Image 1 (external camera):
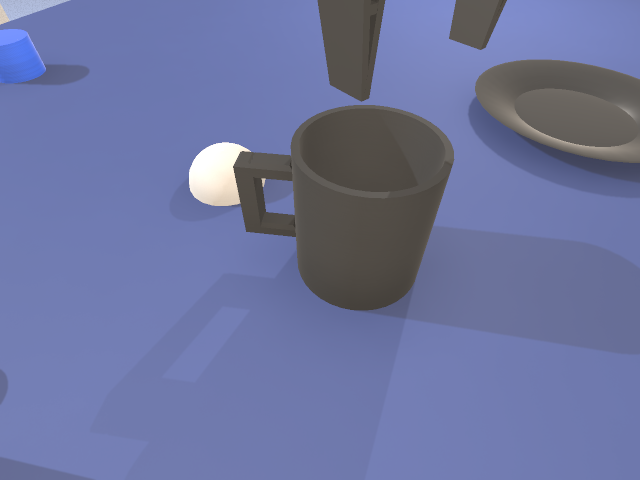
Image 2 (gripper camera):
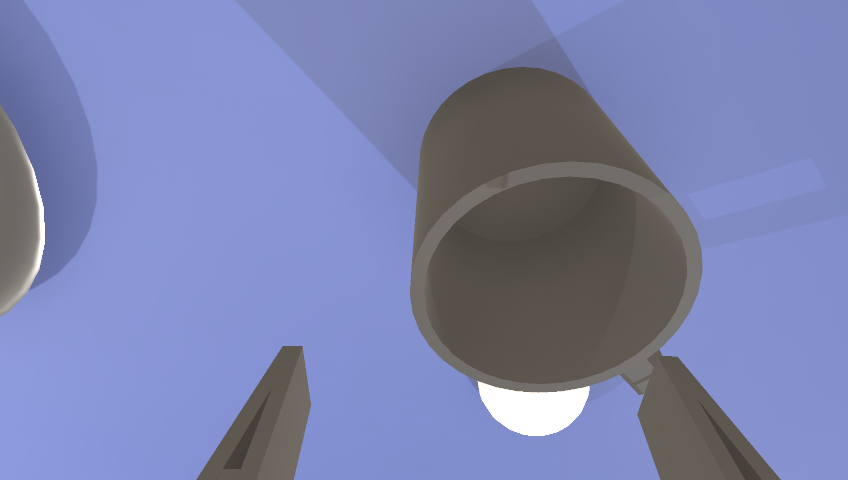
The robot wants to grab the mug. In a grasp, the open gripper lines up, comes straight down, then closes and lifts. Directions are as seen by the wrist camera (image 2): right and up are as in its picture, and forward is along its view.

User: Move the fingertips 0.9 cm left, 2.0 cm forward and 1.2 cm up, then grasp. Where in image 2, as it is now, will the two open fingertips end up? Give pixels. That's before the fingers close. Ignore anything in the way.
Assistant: (289, 305) and (575, 313)

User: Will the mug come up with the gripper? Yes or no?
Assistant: No

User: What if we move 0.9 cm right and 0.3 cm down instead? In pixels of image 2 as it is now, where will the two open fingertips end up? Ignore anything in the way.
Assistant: (351, 392) and (691, 402)

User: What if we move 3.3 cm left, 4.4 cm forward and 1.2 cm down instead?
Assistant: (224, 378) and (463, 385)

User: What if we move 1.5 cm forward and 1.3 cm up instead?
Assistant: (321, 302) and (619, 310)
